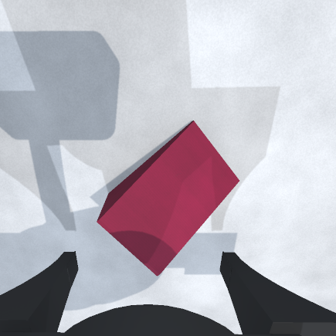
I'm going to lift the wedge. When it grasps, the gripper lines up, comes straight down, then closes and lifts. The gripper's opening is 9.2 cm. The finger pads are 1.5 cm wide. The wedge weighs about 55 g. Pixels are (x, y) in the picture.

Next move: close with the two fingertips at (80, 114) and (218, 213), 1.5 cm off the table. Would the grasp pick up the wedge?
Yes
